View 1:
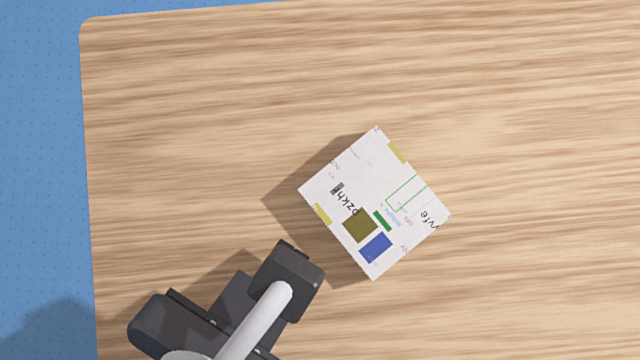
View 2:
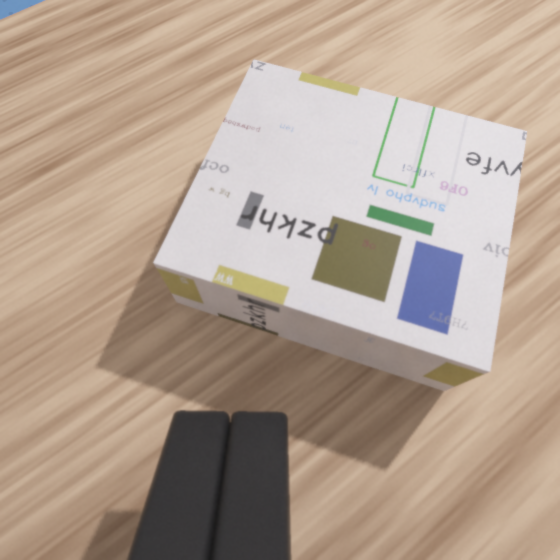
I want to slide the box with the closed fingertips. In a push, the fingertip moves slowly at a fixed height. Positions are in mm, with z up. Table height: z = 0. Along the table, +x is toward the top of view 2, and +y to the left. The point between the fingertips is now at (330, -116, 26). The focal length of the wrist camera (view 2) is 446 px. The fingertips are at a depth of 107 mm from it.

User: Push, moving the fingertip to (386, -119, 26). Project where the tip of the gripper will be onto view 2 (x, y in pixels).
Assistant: (246, 233)

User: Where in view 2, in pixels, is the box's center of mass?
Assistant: (345, 219)

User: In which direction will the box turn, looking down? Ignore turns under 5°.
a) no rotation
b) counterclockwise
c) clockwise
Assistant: c

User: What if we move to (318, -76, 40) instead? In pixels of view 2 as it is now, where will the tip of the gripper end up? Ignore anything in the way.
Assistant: (19, 501)

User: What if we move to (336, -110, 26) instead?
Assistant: (207, 414)

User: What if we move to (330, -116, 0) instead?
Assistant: (238, 443)

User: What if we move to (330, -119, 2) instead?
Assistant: (248, 443)
